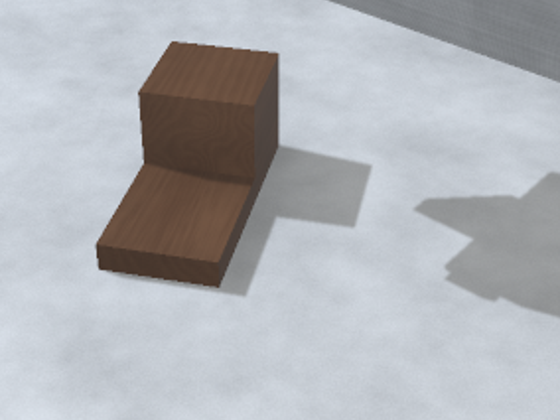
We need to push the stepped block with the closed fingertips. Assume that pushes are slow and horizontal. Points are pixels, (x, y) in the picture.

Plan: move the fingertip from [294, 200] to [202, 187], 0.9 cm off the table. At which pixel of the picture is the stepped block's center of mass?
[204, 143]

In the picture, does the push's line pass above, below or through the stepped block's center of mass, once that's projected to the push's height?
Below it

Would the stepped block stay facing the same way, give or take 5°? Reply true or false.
false
